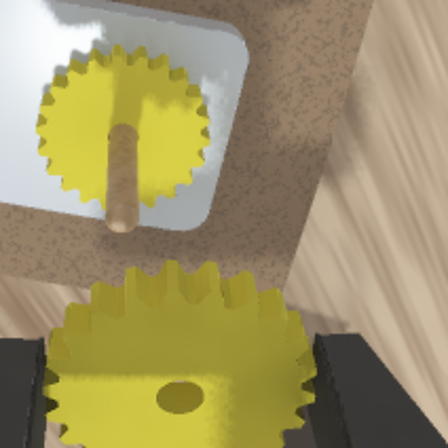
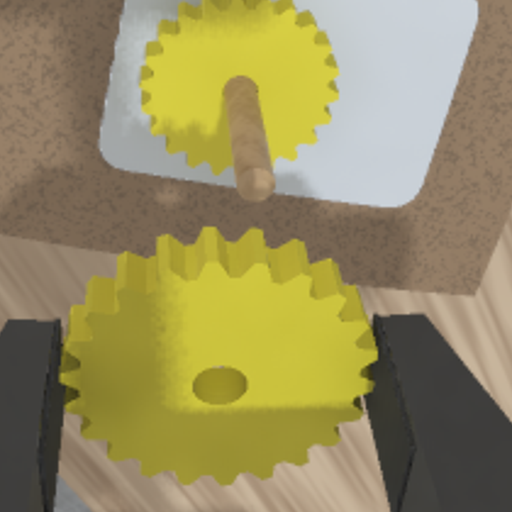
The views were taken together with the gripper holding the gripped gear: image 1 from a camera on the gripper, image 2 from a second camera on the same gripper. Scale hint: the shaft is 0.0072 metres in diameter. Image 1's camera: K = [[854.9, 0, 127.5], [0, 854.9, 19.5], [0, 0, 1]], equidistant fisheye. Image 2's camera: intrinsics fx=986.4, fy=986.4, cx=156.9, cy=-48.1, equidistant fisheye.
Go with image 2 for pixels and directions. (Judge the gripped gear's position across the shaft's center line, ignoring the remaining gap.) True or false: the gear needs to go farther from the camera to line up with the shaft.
True
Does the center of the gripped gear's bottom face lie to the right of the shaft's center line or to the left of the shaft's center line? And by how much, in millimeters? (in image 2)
9 mm left
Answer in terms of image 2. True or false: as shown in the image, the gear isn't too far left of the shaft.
False
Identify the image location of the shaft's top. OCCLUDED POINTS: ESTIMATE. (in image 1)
x=122, y=221
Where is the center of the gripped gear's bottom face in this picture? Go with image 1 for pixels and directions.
x=177, y=365
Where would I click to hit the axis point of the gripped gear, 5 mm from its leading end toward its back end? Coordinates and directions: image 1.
x=179, y=385
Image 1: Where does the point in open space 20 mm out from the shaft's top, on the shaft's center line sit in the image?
x=121, y=278
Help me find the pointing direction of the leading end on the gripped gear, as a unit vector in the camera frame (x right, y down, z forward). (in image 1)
[0.00, -0.33, 0.95]
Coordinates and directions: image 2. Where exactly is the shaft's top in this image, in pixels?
x=256, y=189
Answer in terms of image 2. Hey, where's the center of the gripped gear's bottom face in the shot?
x=217, y=349
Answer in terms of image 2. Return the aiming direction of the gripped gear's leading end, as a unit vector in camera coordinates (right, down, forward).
[0.00, -0.33, 0.95]
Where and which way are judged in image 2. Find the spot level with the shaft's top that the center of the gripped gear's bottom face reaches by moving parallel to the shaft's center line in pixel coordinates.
x=204, y=186
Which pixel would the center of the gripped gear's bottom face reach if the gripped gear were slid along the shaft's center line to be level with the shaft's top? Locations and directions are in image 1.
x=167, y=224
